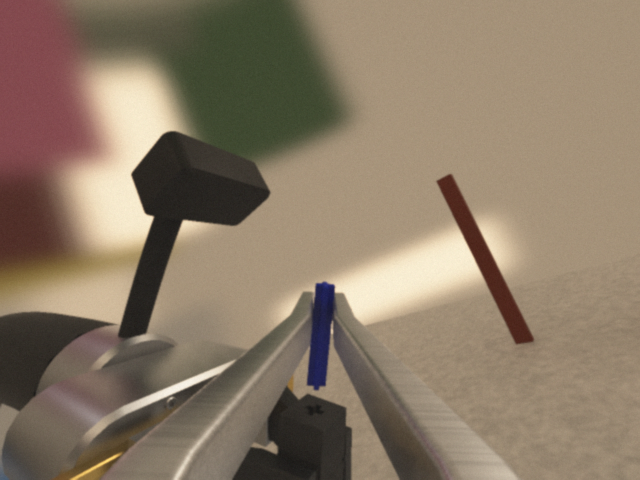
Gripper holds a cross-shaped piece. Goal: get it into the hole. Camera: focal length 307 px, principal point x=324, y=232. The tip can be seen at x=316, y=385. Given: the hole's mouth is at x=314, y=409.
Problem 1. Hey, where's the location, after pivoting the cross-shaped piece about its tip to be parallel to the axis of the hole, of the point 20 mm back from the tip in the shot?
x=319, y=332
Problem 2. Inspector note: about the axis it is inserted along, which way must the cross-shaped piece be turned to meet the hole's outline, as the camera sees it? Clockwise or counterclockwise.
clockwise
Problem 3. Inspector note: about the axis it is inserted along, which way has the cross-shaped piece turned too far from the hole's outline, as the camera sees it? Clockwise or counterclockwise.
counterclockwise
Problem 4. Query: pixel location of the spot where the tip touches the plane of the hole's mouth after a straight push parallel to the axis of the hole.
x=314, y=409
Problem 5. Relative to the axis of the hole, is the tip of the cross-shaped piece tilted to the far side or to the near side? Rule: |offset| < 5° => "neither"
Far side
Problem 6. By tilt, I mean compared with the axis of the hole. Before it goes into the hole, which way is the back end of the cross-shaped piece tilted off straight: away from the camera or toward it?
The back end is tilted 8° toward the camera.
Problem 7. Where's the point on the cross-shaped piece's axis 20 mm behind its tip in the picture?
x=320, y=334
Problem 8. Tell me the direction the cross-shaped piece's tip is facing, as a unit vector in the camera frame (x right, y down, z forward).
[-0.09, 0.99, 0.12]
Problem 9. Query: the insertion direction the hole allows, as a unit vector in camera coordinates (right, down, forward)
[-0.06, 1.00, -0.02]
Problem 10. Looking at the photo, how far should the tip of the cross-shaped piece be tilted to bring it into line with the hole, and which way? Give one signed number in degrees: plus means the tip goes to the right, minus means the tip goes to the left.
2°
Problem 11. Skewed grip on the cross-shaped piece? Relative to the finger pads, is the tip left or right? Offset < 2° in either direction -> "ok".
Left
